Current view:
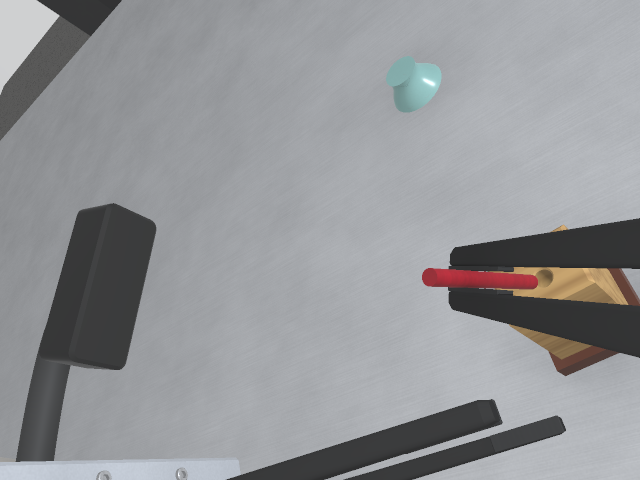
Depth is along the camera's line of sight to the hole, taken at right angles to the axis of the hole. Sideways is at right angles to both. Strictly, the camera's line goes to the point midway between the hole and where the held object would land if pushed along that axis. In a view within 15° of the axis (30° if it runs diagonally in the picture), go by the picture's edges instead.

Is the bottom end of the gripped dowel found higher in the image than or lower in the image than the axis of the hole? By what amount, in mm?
Lower, 3 mm
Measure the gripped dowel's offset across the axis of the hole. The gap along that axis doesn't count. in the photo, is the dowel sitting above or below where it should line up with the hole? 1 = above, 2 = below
2
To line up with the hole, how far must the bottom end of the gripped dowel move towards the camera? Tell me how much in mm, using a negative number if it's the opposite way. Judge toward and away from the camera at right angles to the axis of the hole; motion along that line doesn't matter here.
-3
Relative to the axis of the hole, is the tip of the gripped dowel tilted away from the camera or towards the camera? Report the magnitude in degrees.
Away, 11°
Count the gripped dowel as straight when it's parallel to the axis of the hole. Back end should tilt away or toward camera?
away
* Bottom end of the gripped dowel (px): (531, 282)
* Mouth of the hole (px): (542, 277)
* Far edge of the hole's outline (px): (535, 272)
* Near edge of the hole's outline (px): (549, 283)
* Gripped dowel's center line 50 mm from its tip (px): (434, 277)
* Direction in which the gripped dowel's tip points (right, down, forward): [0.72, 0.07, 0.69]
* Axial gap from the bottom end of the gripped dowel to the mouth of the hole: 7 mm
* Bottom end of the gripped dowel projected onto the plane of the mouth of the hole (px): (541, 290)
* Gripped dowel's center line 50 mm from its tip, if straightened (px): (442, 212)
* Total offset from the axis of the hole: 4 mm
